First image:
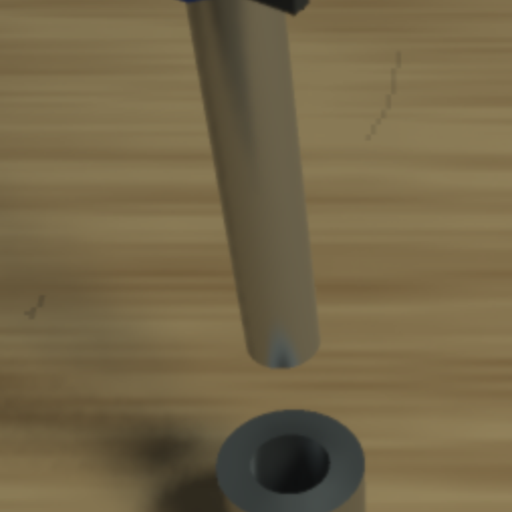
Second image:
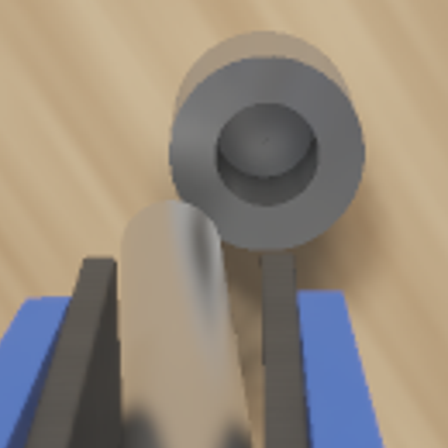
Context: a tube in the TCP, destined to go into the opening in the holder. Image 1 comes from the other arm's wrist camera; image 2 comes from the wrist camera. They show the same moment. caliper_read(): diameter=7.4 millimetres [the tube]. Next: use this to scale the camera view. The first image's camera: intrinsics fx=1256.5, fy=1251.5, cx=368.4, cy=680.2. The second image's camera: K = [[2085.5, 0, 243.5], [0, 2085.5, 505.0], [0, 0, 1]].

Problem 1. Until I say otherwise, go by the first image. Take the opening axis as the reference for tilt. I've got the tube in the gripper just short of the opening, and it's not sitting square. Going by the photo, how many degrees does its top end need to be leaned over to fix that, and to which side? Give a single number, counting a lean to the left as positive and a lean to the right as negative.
-2°

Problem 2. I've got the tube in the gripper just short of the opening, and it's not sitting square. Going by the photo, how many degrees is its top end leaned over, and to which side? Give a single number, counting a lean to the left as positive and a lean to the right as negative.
2°

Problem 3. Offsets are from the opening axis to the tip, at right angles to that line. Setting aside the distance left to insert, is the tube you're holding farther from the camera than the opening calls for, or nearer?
Farther

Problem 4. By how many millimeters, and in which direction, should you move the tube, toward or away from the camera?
9.0 mm toward the camera
